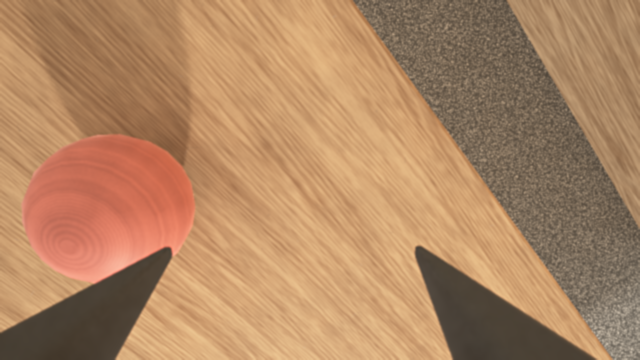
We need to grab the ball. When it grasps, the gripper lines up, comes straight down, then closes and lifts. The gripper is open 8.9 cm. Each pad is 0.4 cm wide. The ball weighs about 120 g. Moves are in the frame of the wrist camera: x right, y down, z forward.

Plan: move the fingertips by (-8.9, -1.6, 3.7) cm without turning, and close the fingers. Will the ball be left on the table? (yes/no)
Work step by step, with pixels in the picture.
Open fingertips: (16, 200) and (204, 200)
Their height above the table: 4.6 cm
Way in: clear.
The fingers overlap it by 2.7 cm from their tips.
Width at the pads: 6.9 cm
Once gripped, the pads press on it about 20° from head-on.
Weight: about 120 g
Center of mass: (117, 207), 0.8 cm horizontally from the middle of where it's gripped
The pads can hold that.
Answer: no
